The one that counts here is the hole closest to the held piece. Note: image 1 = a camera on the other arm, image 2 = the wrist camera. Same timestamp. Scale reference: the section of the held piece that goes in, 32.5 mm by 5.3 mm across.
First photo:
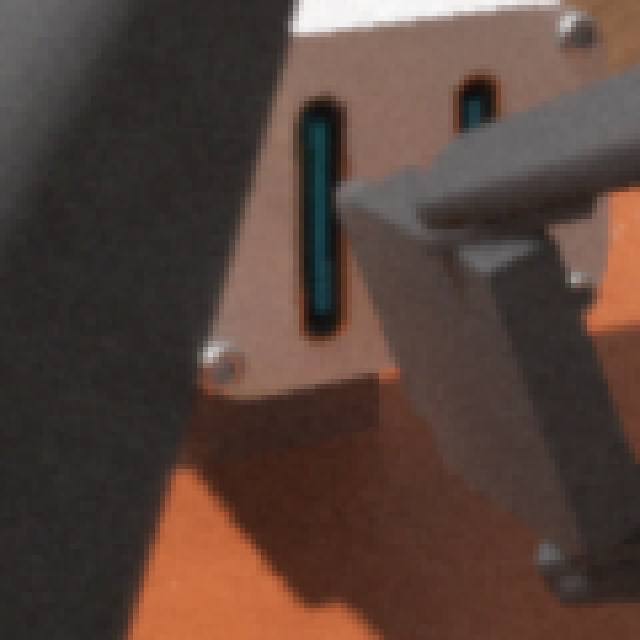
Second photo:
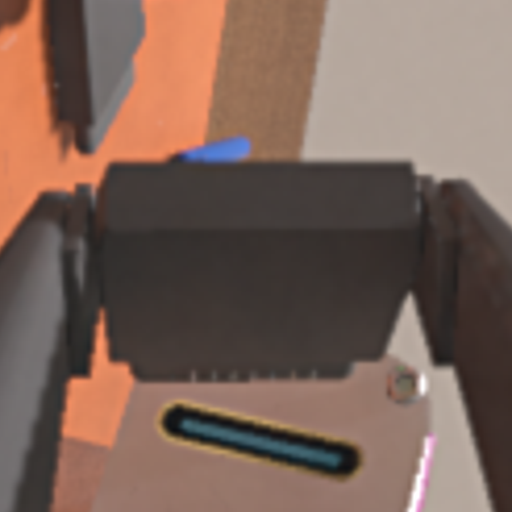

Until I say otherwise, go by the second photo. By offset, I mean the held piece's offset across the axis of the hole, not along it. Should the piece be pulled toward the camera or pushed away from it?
pulled
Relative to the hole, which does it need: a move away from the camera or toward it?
toward
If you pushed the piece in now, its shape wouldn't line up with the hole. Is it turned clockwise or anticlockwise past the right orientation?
It's turned anticlockwise past it.
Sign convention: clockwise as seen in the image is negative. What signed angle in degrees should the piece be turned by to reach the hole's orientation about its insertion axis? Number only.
-17.3
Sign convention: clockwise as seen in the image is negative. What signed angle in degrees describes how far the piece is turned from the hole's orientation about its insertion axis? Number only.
17.3
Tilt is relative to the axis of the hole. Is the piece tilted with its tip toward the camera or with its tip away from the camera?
It's tilted 2.6° with its tip away from the camera.
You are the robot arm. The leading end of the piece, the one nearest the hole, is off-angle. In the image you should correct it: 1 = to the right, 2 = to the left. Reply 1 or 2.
1
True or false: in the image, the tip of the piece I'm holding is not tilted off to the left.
False
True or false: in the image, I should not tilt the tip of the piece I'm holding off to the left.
True
